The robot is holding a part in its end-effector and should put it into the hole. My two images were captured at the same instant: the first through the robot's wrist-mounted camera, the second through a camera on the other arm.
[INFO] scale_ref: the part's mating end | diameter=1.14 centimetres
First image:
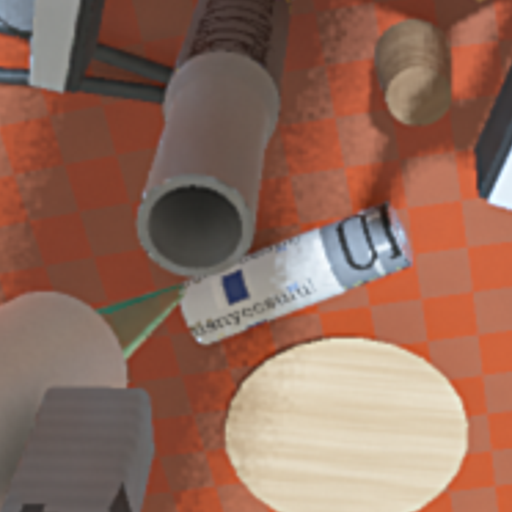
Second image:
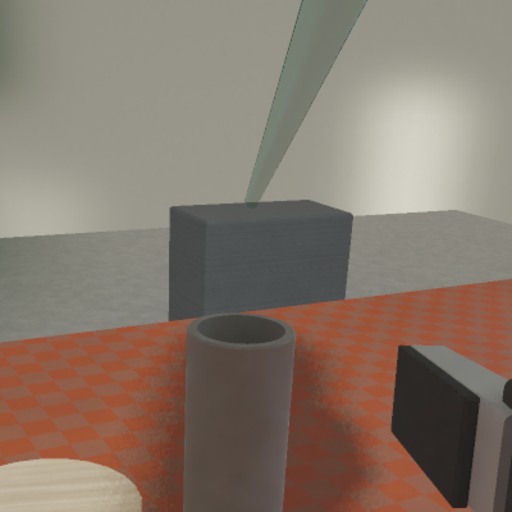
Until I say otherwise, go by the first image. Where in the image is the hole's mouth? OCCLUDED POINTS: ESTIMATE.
(194, 227)
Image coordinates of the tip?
(179, 291)
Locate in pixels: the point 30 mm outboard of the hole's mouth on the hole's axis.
(175, 319)
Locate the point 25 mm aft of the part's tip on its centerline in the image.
(119, 328)
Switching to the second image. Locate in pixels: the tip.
(249, 205)
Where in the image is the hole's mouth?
(241, 328)
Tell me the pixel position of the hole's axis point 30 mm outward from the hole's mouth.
(248, 168)
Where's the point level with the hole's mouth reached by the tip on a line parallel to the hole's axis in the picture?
(243, 331)
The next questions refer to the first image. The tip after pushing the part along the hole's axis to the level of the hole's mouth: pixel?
(194, 221)
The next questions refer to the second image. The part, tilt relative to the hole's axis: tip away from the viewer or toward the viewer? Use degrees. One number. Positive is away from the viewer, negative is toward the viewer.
14.2
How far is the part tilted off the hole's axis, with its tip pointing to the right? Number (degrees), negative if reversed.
-18.2
